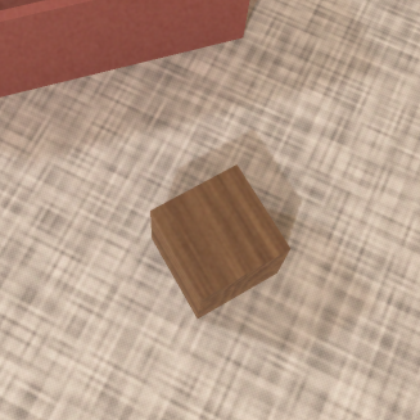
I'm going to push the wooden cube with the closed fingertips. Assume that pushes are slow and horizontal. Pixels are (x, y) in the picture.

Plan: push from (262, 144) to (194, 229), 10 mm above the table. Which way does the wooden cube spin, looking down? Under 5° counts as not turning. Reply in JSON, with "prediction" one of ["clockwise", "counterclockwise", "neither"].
{"prediction": "counterclockwise"}

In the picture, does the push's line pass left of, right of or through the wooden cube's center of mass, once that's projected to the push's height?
Left of it

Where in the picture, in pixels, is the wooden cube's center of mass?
(216, 243)

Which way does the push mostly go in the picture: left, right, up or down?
down
